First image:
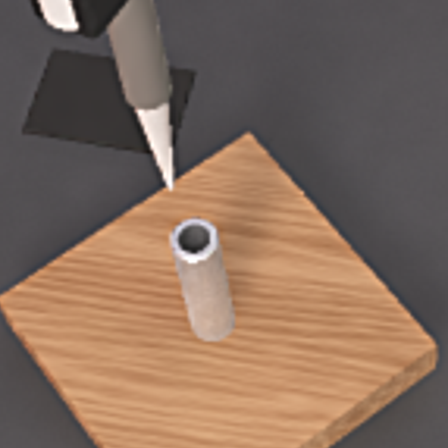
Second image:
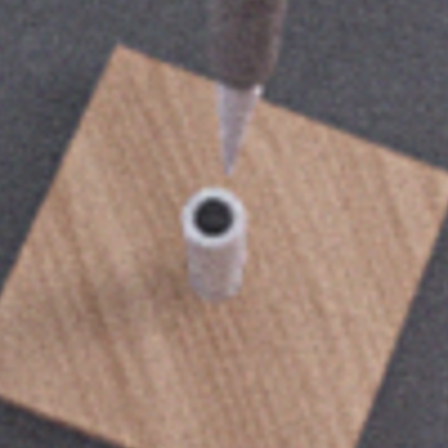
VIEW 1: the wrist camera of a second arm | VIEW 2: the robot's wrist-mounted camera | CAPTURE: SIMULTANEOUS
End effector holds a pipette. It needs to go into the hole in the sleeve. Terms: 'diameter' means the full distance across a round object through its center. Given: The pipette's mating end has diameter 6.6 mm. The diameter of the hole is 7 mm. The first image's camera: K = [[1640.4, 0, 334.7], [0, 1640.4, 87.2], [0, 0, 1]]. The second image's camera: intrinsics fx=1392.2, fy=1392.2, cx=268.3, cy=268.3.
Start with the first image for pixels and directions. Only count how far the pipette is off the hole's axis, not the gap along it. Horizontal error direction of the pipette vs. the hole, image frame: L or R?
L

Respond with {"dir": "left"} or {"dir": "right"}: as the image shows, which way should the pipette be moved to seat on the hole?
{"dir": "right"}

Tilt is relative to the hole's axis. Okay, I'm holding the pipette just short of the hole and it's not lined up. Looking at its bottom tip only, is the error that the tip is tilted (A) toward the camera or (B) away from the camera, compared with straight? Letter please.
B

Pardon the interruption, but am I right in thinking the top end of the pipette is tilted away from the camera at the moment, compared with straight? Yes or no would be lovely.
No

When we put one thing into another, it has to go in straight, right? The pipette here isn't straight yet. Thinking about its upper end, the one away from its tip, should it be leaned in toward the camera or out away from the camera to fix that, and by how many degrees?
Out away from the camera, 4 degrees.

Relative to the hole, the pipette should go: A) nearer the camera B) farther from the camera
B

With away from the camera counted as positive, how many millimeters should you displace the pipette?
1.5 mm
